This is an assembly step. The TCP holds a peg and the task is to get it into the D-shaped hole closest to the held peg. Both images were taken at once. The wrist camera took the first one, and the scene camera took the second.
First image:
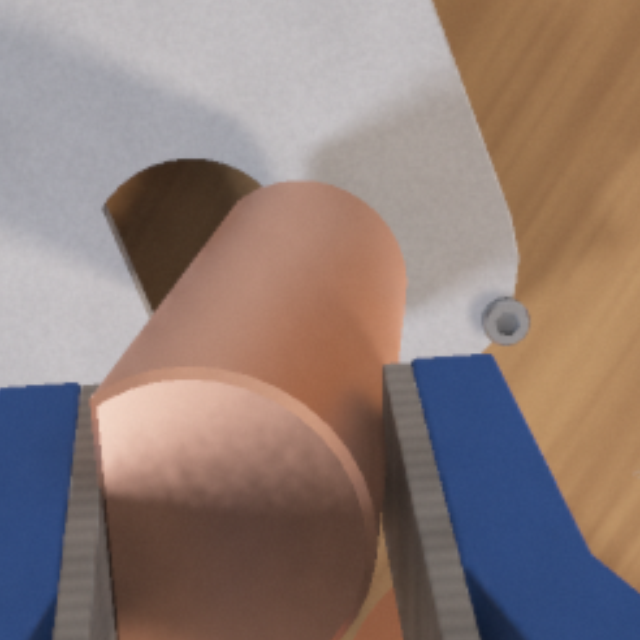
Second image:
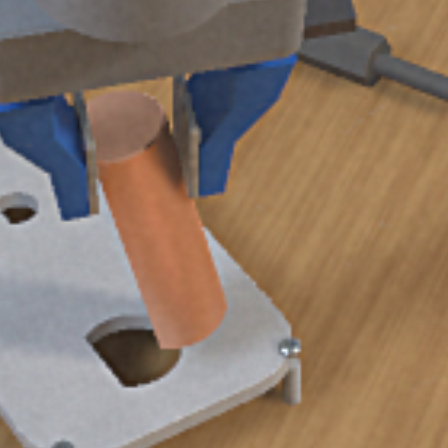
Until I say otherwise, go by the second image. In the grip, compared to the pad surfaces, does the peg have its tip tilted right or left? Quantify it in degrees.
right, 10°
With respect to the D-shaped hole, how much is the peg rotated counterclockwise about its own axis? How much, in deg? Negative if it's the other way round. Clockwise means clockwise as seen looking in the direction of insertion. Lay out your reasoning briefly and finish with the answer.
Across its tip, its midline runs from (146, 324) to (213, 303)
Matched to the D-shaped hole, that would run from (150, 331) to (209, 296)
So it's rolled about 18° clockwise
Final answer: -18
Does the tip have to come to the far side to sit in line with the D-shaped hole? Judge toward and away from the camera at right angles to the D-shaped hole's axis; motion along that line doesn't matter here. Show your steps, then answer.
The second image: tip at (179, 313), D-shaped hole at (130, 350)
The first image: tip at (302, 280), D-shaped hole at (191, 261)
Let g be the gap along the axis, d the offset away from the second image's camera, and s the offset to the right in the second image
s ≈ 13.6 mm
In the second image it looks 7.9 mm out along the axis: 0.71 g + 0.71 d - 0.01 s = 7.9
In the first image it looks 1.2 mm out along the axis: 0.23 g - 0.97 d - 0.04 s = 1.2
Solving: g = 10.6 mm, d = 0.7 mm
Final answer: no
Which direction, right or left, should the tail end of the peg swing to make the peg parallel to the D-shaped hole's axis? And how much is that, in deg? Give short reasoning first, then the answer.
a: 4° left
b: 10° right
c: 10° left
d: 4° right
Tip at (179, 313)
50 mm back along its center line: (132, 177)
If it were straight, that would be at (166, 167)
The difference has a component of 35.3 px left
At about 4.15 px/mm, that's 35.3 / 4.15 = 8.5 mm
Its tail end leans asin(8.5 / 50) = 10° that way, so its tip points right
Final answer: b
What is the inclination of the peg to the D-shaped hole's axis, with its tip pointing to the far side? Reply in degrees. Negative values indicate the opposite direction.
2
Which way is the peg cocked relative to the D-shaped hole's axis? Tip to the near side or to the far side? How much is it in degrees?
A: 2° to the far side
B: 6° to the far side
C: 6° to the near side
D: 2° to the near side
A
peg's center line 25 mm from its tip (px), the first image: (276, 346)
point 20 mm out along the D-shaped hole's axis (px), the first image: (188, 301)
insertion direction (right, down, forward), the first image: [-0.03, -0.20, 0.98]
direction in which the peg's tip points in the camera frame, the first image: [0.14, -0.22, 0.96]
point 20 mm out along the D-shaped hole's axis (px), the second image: (124, 295)
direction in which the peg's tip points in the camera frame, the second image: [0.14, 0.66, 0.74]
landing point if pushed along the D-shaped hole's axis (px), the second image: (182, 342)
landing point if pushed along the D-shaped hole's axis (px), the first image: (297, 260)
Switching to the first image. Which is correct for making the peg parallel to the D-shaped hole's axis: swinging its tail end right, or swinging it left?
right
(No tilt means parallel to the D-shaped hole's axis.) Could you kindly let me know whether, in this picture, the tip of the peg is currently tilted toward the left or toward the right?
The tip is tilted toward the right.
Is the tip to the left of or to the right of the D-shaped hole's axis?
right
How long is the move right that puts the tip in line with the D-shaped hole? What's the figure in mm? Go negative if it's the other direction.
-13.6
